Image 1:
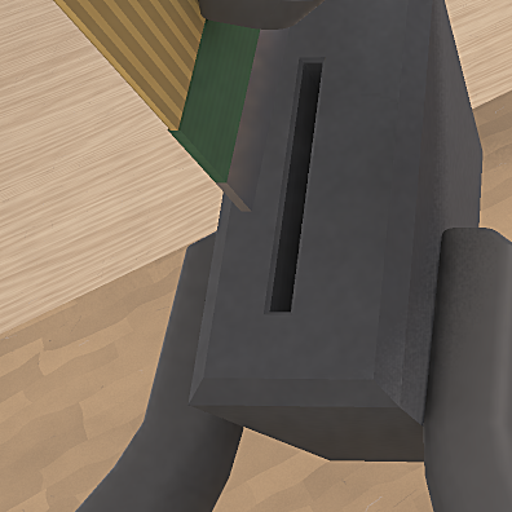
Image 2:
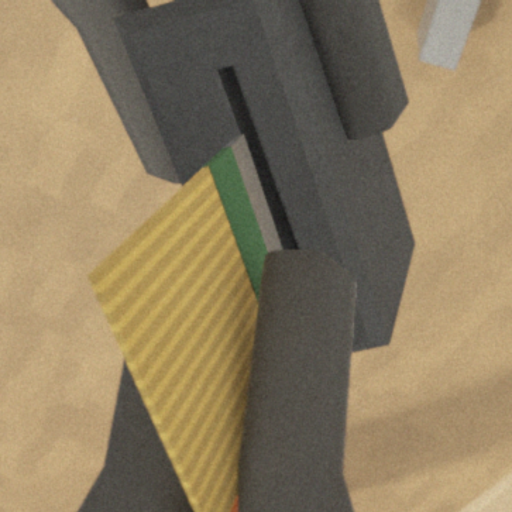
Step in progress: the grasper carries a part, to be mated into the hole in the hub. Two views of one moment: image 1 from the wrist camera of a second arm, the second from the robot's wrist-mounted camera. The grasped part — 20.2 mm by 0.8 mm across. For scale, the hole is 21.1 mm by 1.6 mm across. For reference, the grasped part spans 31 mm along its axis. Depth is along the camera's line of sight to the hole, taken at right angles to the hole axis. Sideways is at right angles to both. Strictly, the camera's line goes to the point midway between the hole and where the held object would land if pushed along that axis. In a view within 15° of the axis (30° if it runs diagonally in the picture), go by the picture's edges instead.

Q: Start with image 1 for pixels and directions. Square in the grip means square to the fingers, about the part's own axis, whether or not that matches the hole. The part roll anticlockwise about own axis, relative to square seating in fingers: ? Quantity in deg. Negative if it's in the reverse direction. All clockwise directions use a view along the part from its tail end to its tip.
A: 11

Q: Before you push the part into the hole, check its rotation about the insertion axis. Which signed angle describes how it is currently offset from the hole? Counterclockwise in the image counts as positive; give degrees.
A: -2°

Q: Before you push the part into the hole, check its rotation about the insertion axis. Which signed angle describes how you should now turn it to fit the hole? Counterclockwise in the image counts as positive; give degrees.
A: +2°

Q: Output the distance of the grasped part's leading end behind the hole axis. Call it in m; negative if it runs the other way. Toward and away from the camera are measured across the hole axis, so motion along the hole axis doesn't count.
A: 0.0044

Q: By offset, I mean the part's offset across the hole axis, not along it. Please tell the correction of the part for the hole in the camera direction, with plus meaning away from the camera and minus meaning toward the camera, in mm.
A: -4.4 mm

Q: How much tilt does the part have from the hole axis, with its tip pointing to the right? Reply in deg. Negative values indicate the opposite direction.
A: -1

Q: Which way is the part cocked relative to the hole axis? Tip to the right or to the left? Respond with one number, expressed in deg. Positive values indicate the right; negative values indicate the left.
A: -1

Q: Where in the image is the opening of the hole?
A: (296, 178)

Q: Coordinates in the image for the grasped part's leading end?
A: (272, 84)

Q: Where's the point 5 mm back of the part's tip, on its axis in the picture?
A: (244, 39)

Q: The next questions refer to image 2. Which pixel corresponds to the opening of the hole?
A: (263, 176)

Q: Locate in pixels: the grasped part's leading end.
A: (275, 238)

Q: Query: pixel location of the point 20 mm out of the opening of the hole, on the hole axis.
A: (198, 247)

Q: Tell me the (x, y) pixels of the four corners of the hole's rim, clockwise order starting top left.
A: (216, 70), (231, 65), (306, 272), (291, 275)

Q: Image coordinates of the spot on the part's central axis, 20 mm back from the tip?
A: (211, 336)

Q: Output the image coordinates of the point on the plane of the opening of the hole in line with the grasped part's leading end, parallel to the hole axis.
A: (286, 222)

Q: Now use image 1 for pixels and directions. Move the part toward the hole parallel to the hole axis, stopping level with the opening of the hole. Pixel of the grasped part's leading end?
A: (296, 121)
